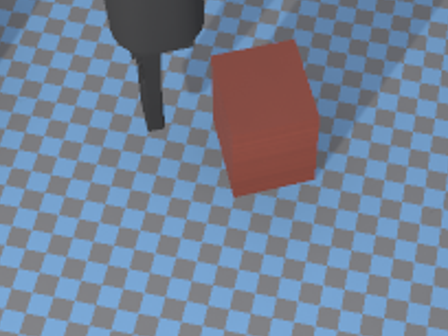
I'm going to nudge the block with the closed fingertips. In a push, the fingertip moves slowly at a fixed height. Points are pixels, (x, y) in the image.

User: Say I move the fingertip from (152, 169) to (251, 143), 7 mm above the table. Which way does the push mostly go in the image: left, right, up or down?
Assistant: right

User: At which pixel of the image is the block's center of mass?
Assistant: (263, 118)

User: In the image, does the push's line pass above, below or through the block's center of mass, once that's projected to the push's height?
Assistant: Through it

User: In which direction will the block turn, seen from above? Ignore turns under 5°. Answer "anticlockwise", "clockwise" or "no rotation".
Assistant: no rotation
